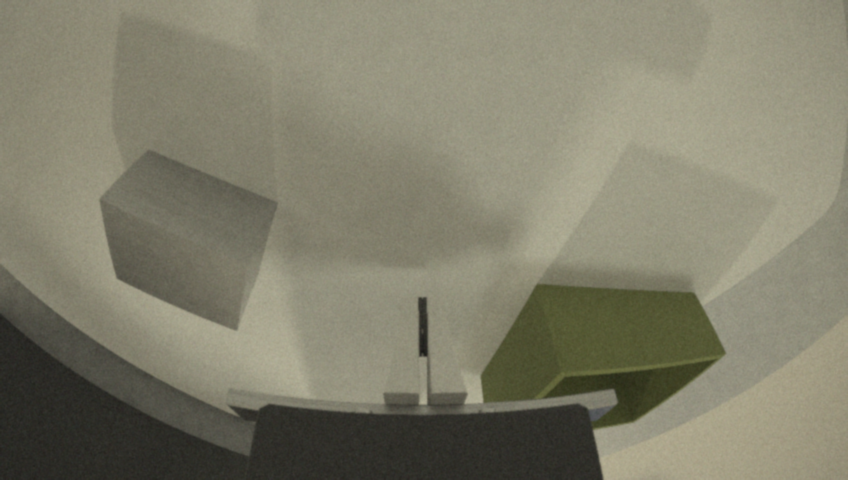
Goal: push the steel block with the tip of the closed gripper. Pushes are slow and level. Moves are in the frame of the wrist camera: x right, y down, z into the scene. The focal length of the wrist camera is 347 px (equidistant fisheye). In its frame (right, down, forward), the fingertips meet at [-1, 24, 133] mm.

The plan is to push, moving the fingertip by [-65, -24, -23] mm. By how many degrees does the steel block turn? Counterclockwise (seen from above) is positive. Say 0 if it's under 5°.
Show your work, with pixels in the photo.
The push goes from [422, 300] to [236, 237].
In the photo, it goes mostly left.
The center of mass is at [187, 242].
The push's line passes above the center of mass.
Pushing left, above the center of mass, turns it counterclockwise.
Answer: 15

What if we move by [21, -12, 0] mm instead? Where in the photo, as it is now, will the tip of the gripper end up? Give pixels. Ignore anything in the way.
[476, 268]

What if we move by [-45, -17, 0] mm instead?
[309, 255]
